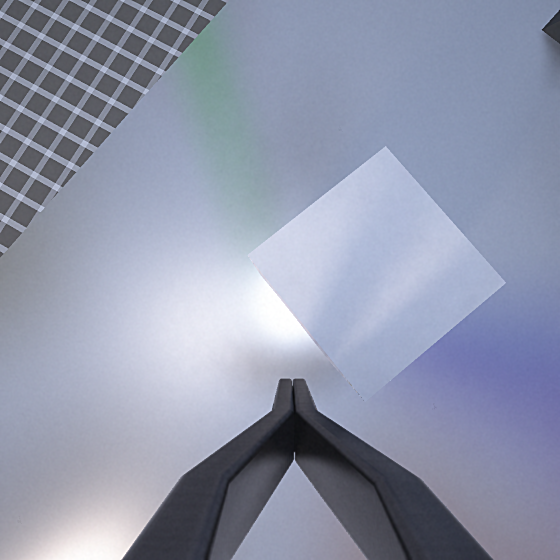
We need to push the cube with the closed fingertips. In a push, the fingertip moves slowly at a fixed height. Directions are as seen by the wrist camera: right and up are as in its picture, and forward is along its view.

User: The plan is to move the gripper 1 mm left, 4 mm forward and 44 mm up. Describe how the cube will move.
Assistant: It slides, and turns clockwise by about 25° (seen from above).
